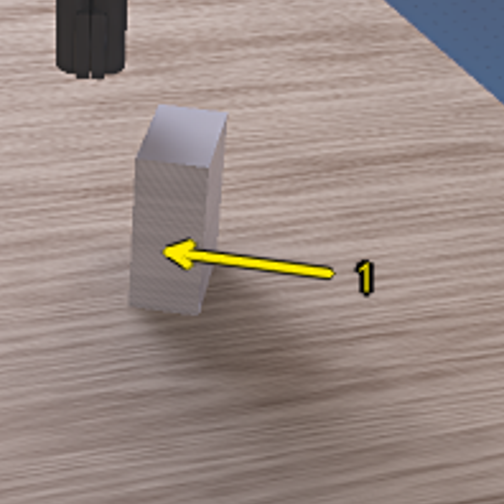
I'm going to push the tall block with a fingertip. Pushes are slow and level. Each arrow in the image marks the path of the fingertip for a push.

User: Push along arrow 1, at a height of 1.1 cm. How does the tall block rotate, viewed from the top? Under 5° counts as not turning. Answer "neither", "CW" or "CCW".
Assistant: CCW
